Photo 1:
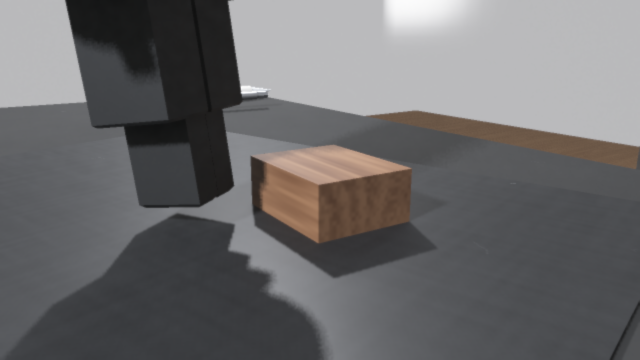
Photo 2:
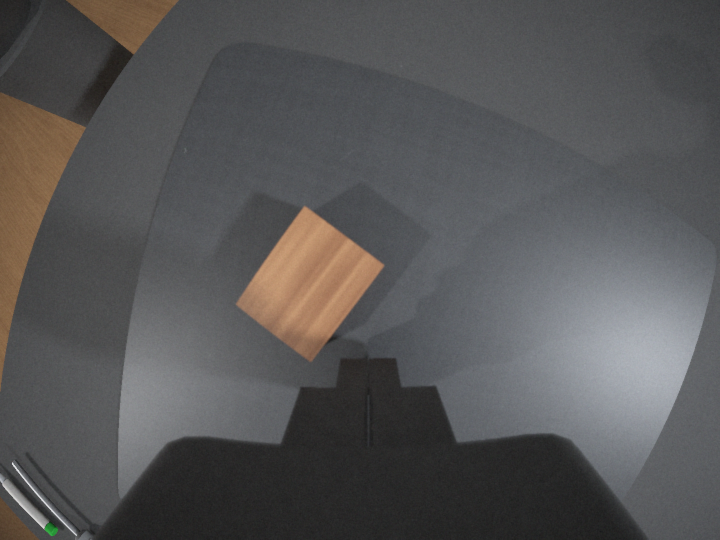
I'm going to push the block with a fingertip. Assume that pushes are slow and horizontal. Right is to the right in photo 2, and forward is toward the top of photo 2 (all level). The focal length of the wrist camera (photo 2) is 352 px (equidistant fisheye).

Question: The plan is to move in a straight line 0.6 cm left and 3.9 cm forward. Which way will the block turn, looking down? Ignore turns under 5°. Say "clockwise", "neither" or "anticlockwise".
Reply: anticlockwise

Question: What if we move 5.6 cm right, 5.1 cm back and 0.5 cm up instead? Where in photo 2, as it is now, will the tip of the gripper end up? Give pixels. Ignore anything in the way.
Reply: (487, 479)
